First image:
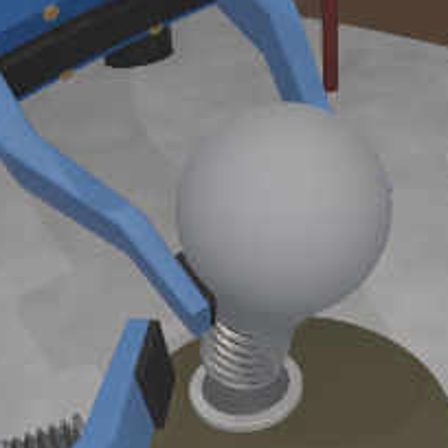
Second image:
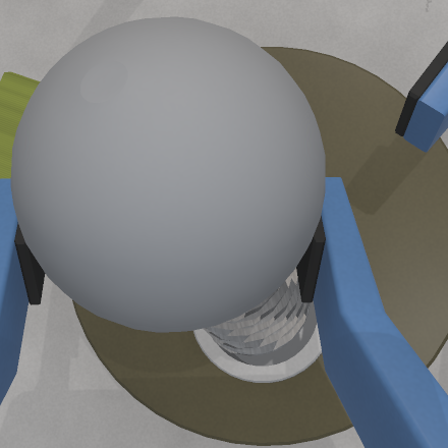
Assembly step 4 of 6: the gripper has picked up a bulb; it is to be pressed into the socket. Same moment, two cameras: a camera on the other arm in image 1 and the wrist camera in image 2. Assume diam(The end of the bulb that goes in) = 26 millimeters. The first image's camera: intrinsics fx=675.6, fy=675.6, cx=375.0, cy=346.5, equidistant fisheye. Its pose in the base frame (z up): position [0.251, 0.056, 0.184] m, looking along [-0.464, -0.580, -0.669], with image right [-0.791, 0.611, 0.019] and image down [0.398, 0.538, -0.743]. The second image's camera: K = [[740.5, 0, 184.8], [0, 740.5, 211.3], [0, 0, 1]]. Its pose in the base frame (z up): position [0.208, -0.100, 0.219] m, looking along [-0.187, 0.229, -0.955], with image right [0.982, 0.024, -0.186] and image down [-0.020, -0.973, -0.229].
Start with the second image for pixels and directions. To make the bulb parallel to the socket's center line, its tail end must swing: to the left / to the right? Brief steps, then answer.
Leading end at (257, 304)
50 mm back along its center line: (183, 197)
If it were straight, that would be at (228, 271)
The difference has a component of 47.3 px to the left
At about 5.81 px/mm, that's 47.3 / 5.81 = 8.1 mm
Its tail end leans asin(8.1 / 50) = 9° that way, so its leading end points to the right
Final answer: Right
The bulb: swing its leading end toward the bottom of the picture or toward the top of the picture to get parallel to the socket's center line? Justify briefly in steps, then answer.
Leading end at (257, 304)
50 mm back along its center line: (183, 197)
If it were straight, that would be at (228, 271)
The difference has a component of 78.8 px toward the top of the picture
At about 5.76 px/mm, that's 78.8 / 5.76 = 13.7 mm
Its tail end leans asin(13.7 / 50) = 16° that way, so its leading end points toward the bottom of the picture
Final answer: Up
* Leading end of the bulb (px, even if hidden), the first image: (241, 357)
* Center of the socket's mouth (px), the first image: (245, 382)
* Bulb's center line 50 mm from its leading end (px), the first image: (276, 231)
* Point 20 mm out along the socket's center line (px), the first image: (237, 333)
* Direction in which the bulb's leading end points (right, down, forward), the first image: [-0.32, 0.63, 0.71]
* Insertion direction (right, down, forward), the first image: [-0.02, 0.74, 0.67]
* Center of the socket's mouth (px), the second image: (260, 308)
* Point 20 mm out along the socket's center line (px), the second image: (252, 298)
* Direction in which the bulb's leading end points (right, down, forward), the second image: [0.34, 0.48, 0.81]
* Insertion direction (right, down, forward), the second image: [0.19, 0.23, 0.96]
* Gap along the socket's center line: 10.4 mm
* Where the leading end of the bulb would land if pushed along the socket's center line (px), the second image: (261, 309)
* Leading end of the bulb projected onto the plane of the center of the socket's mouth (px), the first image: (245, 382)
